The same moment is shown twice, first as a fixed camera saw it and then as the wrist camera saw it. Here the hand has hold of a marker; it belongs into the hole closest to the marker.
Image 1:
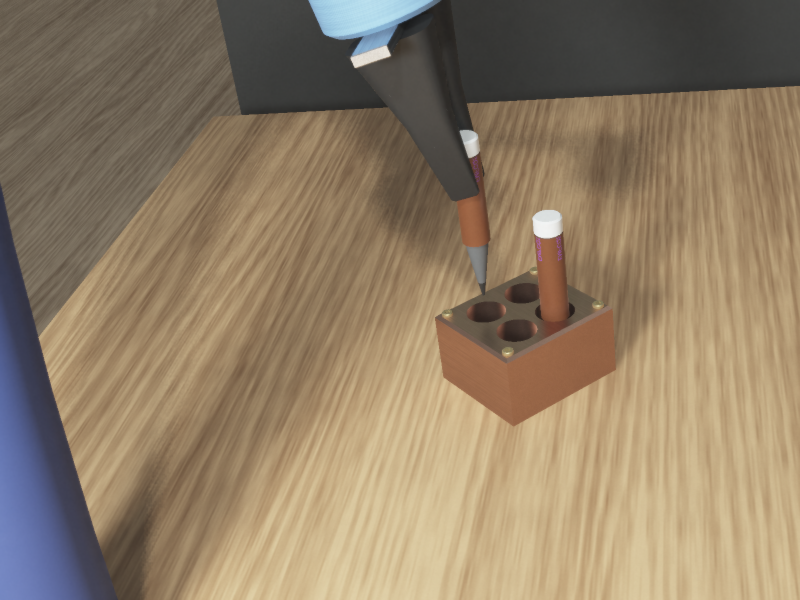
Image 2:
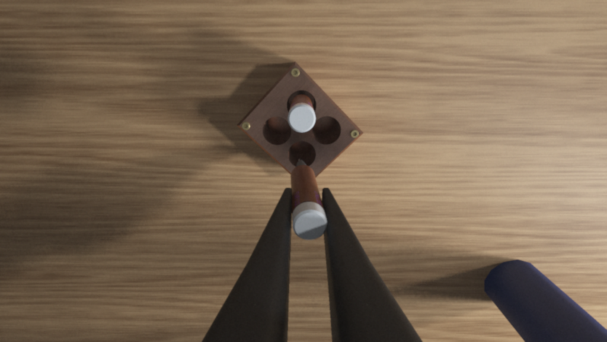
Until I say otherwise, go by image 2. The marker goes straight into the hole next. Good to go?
No. Tilt the marker's tail end 3 deg to the left, pivoting on its leading end. Then guide it straight in.
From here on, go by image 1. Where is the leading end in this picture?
(483, 294)
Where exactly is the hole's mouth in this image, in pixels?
(486, 311)
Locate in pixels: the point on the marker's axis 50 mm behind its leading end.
(473, 218)
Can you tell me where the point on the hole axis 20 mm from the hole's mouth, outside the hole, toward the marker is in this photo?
(482, 281)
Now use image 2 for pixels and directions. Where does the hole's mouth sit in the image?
(301, 154)
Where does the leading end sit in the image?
(300, 159)
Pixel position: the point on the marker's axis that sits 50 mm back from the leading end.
(303, 184)
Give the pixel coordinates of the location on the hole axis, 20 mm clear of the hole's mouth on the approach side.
(301, 162)
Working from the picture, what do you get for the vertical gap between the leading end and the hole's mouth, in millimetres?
10.7 mm
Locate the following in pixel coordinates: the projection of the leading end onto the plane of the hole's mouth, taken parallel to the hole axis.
(300, 155)
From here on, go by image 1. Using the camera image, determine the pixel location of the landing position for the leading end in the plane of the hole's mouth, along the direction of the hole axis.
(485, 310)
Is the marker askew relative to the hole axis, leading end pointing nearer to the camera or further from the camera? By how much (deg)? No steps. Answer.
further, 3 deg
